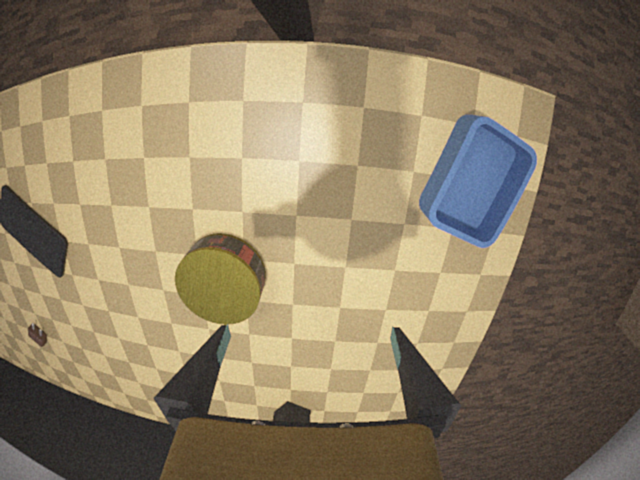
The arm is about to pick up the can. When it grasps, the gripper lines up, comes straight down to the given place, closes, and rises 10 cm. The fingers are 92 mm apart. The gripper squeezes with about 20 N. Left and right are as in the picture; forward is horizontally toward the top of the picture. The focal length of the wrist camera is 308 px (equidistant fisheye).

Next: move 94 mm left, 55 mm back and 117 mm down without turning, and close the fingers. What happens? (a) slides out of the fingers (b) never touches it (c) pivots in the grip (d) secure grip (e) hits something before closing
d
